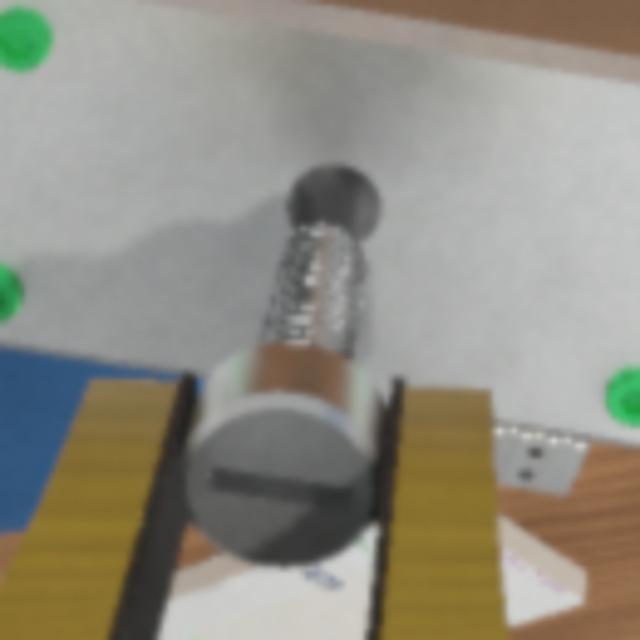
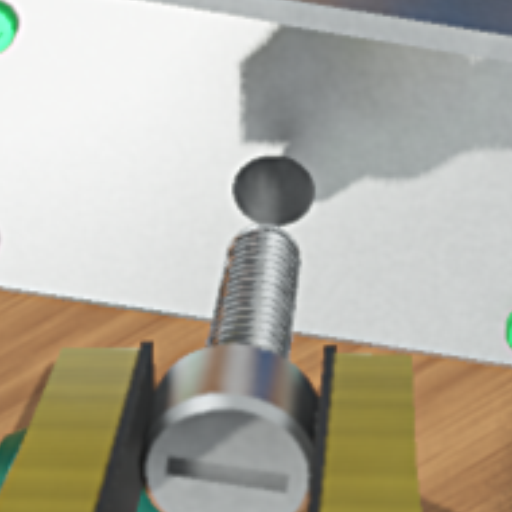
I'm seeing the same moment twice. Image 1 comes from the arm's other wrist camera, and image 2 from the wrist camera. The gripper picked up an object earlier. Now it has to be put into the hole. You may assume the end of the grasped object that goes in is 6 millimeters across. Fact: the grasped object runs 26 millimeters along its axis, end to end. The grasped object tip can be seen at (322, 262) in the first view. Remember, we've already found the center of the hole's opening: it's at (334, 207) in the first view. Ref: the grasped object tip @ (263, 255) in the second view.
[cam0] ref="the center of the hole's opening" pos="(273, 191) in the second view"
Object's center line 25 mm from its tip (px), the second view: (228, 467)
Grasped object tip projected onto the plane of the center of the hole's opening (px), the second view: (273, 195)
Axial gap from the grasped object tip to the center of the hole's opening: 9 mm
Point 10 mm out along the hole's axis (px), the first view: (321, 275)
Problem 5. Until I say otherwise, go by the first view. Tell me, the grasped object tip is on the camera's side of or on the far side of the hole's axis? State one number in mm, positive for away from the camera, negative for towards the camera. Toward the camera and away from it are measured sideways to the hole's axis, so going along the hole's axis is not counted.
0
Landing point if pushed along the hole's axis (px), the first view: (334, 202)
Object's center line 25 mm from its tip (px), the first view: (281, 481)
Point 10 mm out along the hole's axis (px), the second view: (262, 258)
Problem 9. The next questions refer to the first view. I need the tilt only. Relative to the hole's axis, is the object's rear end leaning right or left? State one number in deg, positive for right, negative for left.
0
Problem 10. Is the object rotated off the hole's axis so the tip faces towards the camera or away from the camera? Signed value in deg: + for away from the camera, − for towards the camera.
0
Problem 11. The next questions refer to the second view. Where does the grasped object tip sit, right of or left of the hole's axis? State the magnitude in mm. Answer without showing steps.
0 mm
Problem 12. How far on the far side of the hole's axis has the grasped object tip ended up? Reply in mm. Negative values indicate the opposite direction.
0
